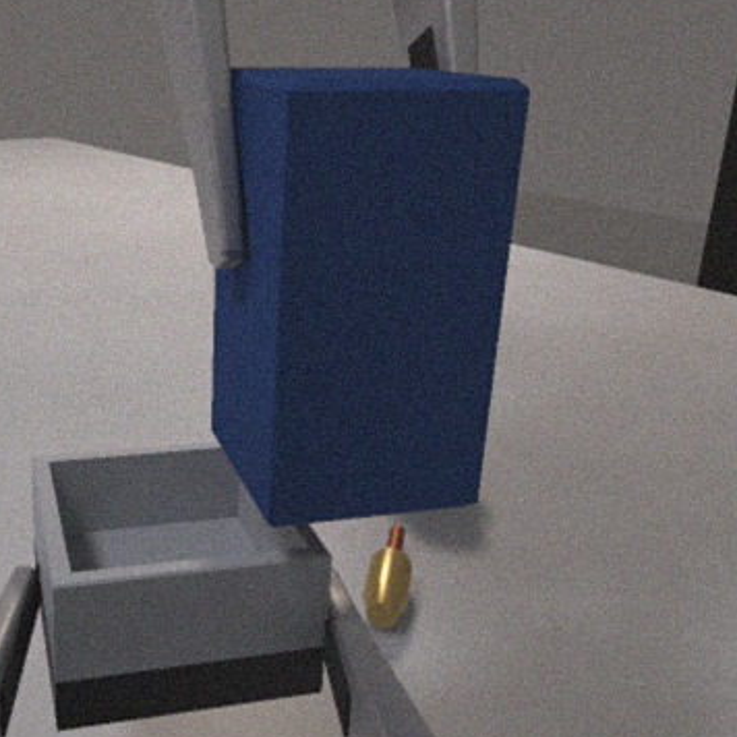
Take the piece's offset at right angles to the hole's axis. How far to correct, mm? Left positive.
25.2 mm
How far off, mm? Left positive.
-25.2 mm
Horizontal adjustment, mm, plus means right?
-25.2 mm
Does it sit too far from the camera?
No.
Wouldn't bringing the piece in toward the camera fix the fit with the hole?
No
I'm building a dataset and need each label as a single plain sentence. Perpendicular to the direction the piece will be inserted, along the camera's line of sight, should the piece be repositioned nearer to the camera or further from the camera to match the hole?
It should be repositioned further from the camera.
